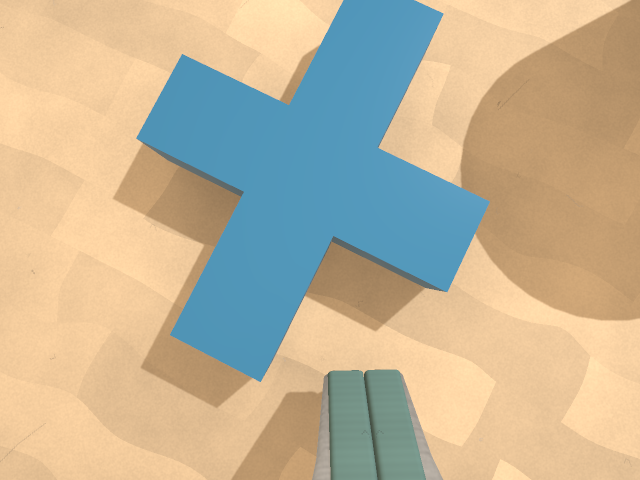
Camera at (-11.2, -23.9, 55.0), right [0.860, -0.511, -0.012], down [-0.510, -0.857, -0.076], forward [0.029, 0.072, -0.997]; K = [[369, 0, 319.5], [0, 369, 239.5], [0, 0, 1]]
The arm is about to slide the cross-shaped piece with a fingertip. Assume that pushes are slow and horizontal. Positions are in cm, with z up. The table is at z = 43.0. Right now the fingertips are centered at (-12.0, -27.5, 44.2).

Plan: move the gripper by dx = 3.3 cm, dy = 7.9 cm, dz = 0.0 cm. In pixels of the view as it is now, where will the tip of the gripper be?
(319, 104)

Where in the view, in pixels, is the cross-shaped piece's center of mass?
(312, 179)

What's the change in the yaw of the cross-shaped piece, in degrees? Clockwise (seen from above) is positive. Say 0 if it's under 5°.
-22

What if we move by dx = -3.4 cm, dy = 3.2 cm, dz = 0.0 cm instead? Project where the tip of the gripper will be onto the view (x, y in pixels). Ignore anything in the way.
(204, 357)

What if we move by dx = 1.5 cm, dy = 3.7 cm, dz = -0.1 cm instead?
(342, 254)

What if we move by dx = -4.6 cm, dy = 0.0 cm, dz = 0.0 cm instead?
(222, 478)

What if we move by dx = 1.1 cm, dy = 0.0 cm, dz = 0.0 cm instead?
(397, 371)
